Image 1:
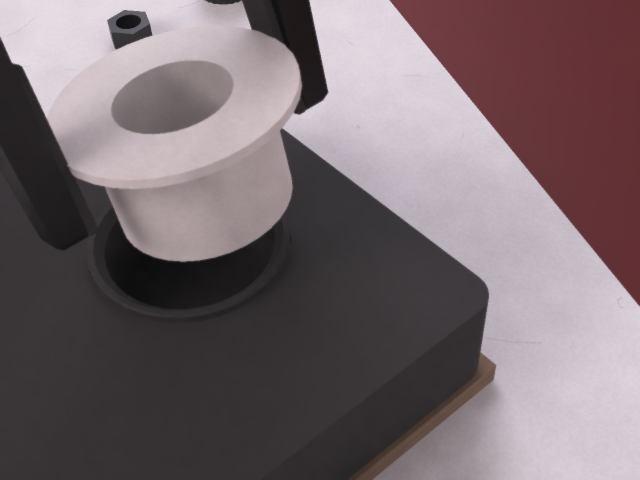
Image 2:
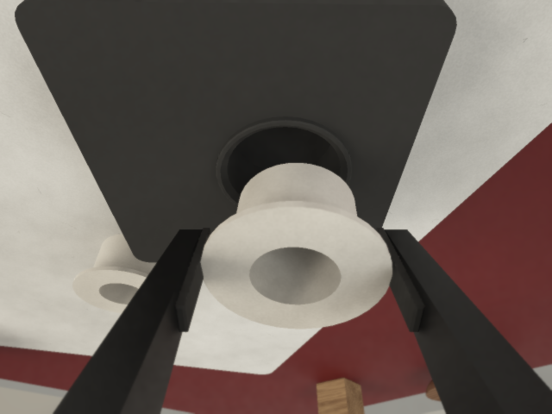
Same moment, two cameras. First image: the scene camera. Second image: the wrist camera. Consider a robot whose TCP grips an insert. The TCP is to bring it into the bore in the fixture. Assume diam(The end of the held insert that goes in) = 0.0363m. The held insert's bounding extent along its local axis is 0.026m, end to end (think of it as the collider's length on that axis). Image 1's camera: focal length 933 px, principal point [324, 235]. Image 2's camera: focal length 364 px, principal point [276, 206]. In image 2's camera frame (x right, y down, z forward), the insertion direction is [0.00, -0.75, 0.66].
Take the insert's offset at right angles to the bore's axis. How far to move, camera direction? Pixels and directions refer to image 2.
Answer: 3.8 mm toward the camera.
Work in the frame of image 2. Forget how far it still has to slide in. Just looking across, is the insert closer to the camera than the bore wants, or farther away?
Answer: farther away
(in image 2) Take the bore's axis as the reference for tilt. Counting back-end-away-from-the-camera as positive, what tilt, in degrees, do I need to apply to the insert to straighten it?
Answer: 8 degrees
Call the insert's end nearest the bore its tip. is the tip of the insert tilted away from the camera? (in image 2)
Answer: yes
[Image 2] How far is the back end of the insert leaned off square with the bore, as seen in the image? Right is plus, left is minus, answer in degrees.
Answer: -3°
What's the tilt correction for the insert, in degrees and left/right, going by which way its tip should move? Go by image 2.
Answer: 3° left
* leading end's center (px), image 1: [206, 199]
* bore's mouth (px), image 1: [188, 236]
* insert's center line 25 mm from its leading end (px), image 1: [173, 100]
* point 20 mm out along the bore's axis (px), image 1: [175, 168]
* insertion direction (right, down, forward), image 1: [0.03, 0.68, 0.73]
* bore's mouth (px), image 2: [283, 177]
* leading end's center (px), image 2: [296, 211]
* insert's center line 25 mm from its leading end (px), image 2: [294, 274]
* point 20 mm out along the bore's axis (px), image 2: [284, 225]
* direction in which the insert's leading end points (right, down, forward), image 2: [0.06, -0.66, 0.75]
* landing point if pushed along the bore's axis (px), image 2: [295, 185]
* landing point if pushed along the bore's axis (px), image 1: [212, 236]
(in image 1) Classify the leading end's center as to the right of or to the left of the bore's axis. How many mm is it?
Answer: right, 5.1 mm
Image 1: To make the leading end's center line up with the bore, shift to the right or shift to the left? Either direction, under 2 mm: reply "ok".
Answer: left
